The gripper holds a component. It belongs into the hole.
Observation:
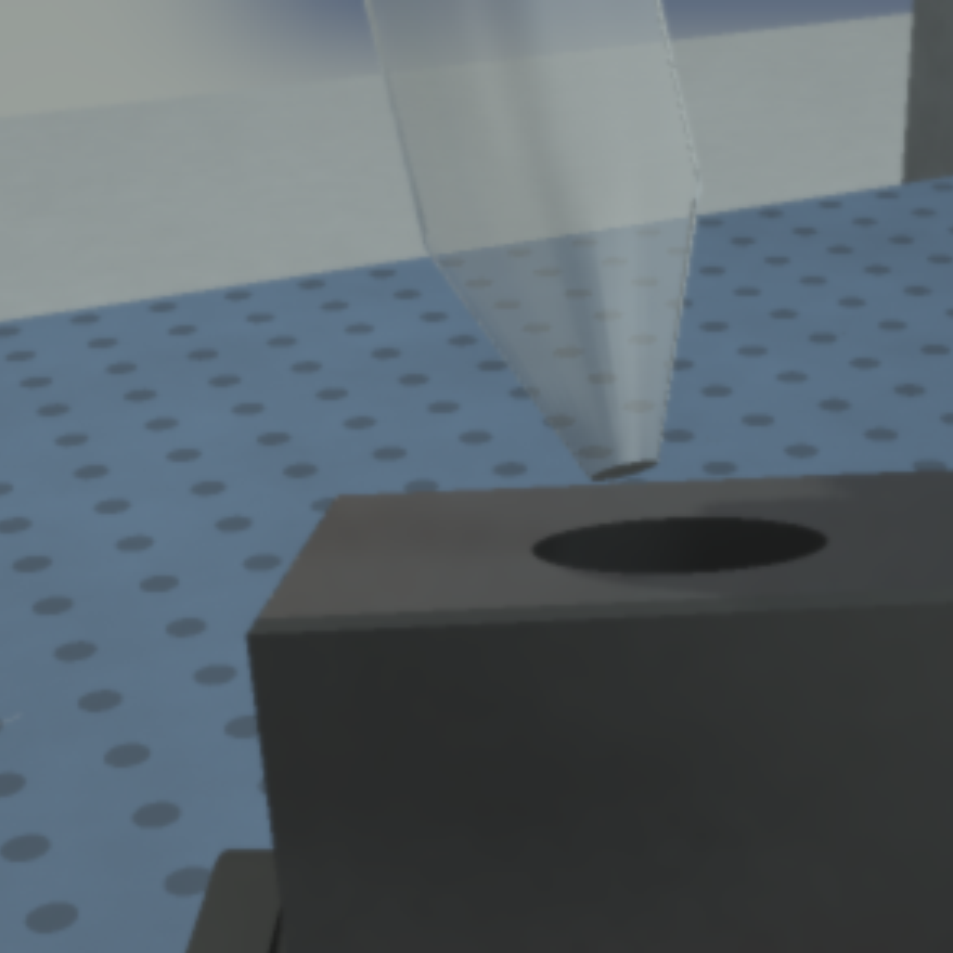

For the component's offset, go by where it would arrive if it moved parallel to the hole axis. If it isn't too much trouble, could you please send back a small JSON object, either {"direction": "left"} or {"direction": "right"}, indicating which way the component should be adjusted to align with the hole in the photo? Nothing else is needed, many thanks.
{"direction": "right"}

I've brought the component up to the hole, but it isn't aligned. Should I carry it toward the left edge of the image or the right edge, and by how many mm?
The right edge, 3.1 mm

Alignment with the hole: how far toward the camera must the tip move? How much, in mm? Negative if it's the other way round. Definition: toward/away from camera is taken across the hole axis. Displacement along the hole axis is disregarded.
0.0

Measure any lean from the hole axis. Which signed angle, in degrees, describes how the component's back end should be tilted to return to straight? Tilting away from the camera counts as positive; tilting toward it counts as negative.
-19°

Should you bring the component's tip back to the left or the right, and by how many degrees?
The left, 11°
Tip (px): (623, 470)
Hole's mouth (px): (679, 543)
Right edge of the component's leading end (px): (657, 462)
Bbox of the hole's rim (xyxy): [532, 517, 828, 574]
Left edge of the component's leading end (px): (589, 479)
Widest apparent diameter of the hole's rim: 296 px
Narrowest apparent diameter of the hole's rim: 56 px
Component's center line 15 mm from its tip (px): (562, 211)
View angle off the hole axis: 79 deg
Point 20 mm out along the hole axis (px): (668, 175)
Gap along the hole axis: 4.3 mm
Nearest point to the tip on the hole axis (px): (677, 468)
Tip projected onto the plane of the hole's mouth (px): (626, 545)
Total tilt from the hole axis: 22 deg
